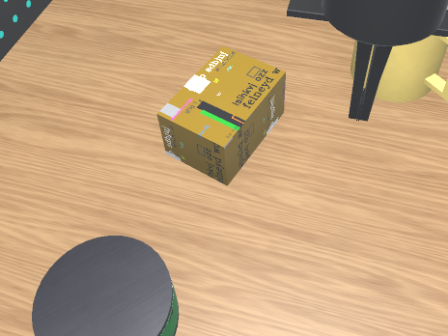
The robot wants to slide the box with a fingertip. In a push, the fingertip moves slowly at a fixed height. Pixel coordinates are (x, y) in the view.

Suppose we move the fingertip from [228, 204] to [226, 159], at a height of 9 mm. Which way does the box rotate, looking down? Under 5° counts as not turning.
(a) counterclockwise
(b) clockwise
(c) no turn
c
